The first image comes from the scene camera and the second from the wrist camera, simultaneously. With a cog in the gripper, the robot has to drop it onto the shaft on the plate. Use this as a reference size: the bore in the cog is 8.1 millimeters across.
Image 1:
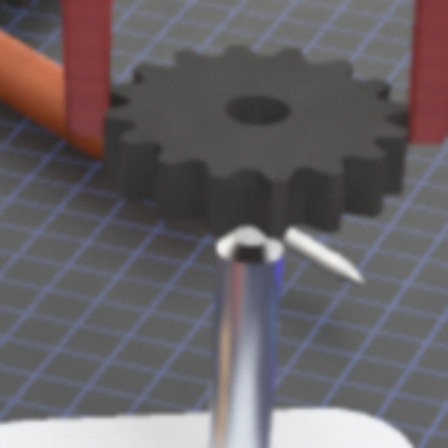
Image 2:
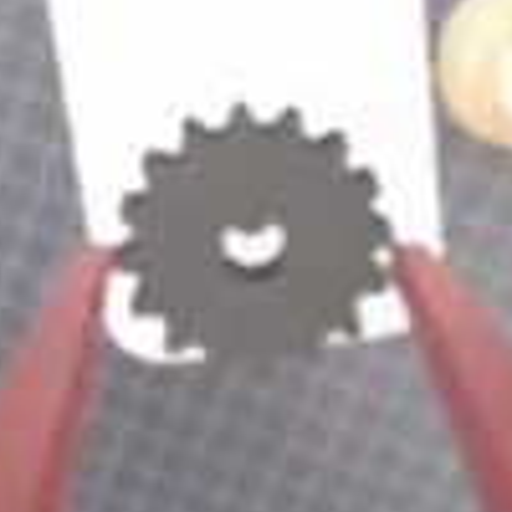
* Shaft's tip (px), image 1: (251, 236)
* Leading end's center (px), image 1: (254, 168)
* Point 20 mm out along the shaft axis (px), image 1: (258, 87)
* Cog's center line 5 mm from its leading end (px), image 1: (256, 130)
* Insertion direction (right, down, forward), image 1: [-0.04, 0.89, 0.45]
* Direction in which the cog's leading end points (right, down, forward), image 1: [-0.04, 0.89, 0.45]
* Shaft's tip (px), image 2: (250, 214)
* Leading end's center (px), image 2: (252, 233)
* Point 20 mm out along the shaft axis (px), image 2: (254, 258)
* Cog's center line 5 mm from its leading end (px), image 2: (253, 245)
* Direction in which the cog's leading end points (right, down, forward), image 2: [0.00, -0.35, 0.94]
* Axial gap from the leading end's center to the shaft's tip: 9.2 mm
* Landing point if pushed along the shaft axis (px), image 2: (250, 214)
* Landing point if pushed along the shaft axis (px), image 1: (250, 236)

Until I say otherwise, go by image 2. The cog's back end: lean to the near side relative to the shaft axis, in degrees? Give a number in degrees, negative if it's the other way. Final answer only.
0
